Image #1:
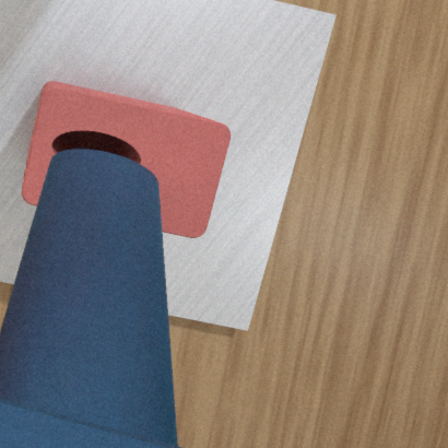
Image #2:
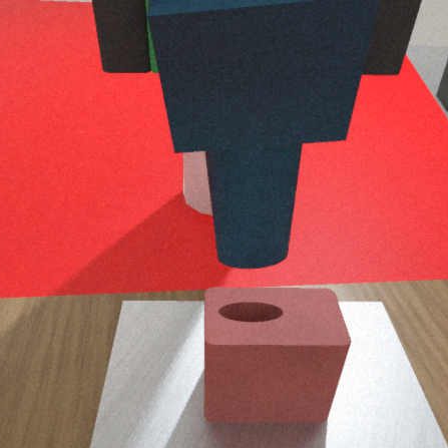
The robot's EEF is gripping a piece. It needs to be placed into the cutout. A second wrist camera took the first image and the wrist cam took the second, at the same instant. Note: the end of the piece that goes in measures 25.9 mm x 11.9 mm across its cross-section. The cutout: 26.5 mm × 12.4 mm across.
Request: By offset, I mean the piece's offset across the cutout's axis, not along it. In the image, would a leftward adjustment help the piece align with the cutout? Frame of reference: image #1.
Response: No
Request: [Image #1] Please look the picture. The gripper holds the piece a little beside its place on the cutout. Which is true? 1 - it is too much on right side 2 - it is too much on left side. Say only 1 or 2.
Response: 2
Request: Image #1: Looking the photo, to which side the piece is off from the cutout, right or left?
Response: Left
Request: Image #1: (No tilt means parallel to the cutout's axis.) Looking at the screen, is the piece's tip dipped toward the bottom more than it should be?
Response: No
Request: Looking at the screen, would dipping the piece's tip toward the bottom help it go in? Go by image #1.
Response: Yes
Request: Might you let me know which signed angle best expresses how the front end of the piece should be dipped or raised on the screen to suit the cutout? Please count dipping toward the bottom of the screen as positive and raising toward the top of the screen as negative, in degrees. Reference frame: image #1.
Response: +20.4°
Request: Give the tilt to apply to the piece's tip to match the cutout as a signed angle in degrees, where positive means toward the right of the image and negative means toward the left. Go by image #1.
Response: -9.8°
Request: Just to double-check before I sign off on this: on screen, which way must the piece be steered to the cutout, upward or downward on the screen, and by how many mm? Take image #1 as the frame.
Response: Downward, 0.7 mm
